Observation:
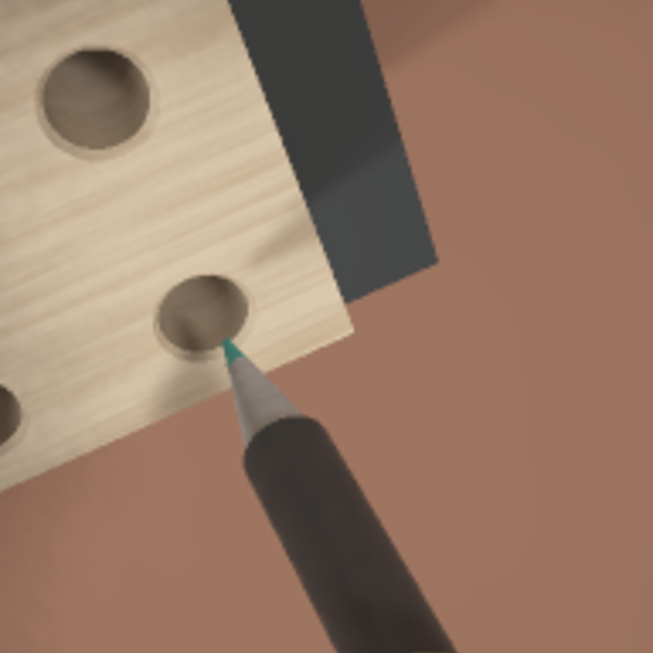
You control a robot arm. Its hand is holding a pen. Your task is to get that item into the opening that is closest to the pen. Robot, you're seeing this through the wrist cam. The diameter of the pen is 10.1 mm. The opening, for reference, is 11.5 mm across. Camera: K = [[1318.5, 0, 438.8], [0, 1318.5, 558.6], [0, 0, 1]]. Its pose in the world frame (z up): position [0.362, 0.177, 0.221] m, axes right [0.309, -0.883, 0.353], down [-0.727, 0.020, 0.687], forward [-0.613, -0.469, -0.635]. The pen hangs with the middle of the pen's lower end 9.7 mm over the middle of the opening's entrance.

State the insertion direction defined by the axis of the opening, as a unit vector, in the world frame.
[0.00, 0.00, -1.00]
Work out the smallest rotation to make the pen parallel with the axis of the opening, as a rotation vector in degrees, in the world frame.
[-3, -1, 0]
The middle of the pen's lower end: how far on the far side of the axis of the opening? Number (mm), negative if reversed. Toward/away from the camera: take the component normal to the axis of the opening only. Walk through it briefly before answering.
Leading end at [226, 342], opening at [205, 318]
Gap along the axis ≈ 9.7 mm
Pushed straight in, it lands at [206, 296]
Its miss has a component of 19.9 px toward the camera
Scale that way ≈ 6.59 px/mm
Offset = 19.9 / 6.59 = 3.0 mm
Answer: -3.0
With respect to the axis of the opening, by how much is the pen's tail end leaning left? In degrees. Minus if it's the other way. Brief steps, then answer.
Leading end at [226, 342]
30 mm back along its center line: [313, 502]
If it were straight, that would be at [297, 508]
The difference has a component of 17.3 px right
At about 9.52 px/mm, that's 17.3 / 9.52 = 1.8 mm
Its tail end leans asin(1.8 / 30) = 3° that way, so its leading end points left
Answer: -3
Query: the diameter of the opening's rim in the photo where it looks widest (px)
91 px
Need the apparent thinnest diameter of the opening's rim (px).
74 px
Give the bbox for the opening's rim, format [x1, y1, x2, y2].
[160, 279, 250, 355]
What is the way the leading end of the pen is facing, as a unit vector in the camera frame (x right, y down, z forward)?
[-0.41, -0.67, 0.62]
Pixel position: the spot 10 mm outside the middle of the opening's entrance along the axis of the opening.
[225, 365]
